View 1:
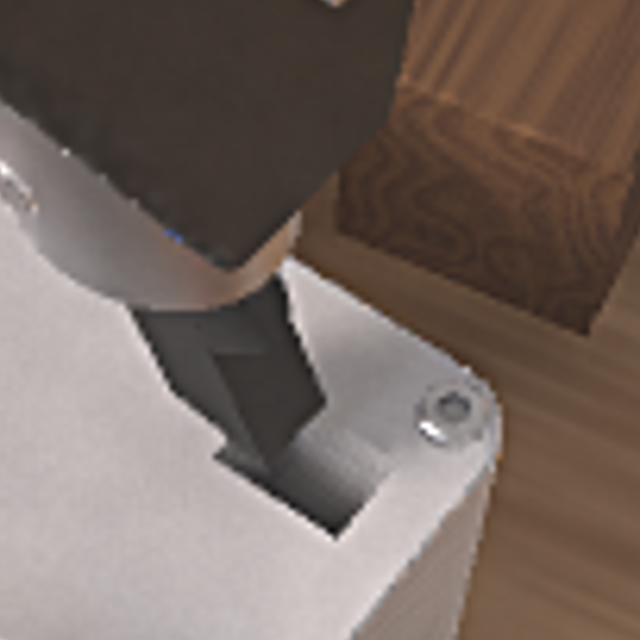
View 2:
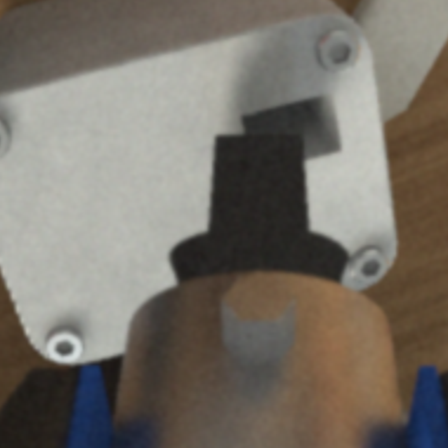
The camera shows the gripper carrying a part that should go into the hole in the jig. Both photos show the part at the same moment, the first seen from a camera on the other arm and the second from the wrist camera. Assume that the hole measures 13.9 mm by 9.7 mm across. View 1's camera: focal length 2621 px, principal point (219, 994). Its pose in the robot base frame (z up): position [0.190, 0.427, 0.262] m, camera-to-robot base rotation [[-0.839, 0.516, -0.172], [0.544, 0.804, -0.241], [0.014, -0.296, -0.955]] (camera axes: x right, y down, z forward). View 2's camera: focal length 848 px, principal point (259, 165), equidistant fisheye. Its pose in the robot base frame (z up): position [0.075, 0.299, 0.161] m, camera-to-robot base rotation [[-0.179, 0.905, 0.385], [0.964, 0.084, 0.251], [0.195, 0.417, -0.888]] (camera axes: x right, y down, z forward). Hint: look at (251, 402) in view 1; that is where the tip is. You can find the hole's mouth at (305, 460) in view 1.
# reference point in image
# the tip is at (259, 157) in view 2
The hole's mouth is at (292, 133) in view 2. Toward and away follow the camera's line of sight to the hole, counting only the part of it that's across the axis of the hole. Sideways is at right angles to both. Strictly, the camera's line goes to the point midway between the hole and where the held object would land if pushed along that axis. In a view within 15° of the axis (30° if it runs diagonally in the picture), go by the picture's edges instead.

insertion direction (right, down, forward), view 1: [-0.01, 0.30, 0.96]
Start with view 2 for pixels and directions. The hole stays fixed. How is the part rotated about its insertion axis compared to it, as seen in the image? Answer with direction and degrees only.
clockwise 9.4 degrees
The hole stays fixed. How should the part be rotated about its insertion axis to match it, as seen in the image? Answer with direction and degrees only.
counterclockwise 9.4 degrees
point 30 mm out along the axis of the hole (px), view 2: (352, 233)
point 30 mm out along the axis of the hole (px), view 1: (322, 276)
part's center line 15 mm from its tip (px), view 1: (208, 312)
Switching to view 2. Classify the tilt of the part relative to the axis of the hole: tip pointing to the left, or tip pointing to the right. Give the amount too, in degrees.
14.7° right
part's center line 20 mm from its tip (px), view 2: (258, 251)
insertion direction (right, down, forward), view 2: [-0.19, -0.42, 0.89]
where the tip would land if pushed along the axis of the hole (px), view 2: (253, 144)
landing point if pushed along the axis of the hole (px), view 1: (250, 426)
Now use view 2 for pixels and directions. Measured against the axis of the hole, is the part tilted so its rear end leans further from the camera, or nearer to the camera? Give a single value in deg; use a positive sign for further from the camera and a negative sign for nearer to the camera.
4.8
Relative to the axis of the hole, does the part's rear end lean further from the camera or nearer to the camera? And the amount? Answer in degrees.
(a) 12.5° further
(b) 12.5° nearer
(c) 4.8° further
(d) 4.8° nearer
c
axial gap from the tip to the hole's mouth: 4 mm
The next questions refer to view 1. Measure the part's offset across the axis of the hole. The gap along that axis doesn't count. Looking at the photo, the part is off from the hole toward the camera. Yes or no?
No
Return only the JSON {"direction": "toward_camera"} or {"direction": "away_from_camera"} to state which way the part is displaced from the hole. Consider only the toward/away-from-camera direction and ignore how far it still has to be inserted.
{"direction": "away_from_camera"}
